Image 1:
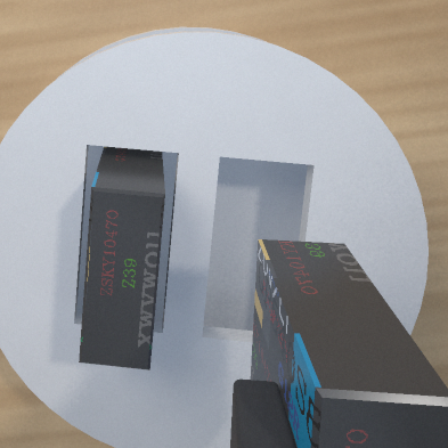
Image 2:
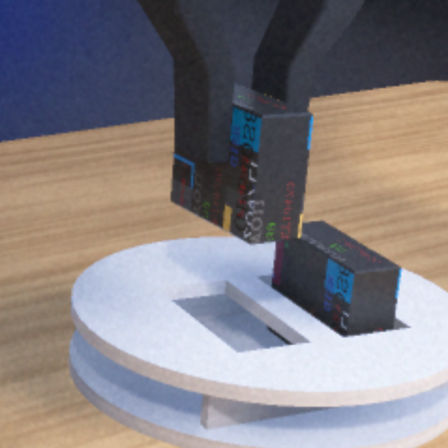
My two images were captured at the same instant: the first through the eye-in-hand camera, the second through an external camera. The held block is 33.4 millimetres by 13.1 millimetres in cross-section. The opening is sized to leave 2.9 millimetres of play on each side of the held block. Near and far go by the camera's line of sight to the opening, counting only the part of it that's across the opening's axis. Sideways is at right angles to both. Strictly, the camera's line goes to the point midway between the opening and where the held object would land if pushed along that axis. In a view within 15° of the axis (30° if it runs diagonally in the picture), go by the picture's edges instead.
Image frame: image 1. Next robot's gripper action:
Turn the held block 3 degrees clockwise, as seen from its back end. Then push it straight in.
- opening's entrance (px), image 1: [256, 253]
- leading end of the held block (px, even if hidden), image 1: [293, 338]
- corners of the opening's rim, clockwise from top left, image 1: [219, 156], [314, 165], [292, 346], [202, 337]
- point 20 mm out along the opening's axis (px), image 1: [284, 319]
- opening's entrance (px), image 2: [231, 314]
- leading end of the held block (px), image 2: [233, 220]
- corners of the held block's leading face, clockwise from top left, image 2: [173, 203], [217, 199], [296, 239], [250, 244]
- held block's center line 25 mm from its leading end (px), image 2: [243, 109]
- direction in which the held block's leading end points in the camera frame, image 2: [-0.08, 0.92, 0.39]
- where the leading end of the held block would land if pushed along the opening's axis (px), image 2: [224, 312]
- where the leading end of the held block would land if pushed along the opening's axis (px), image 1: [260, 260]

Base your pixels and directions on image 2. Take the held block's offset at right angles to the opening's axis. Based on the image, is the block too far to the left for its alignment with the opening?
Yes
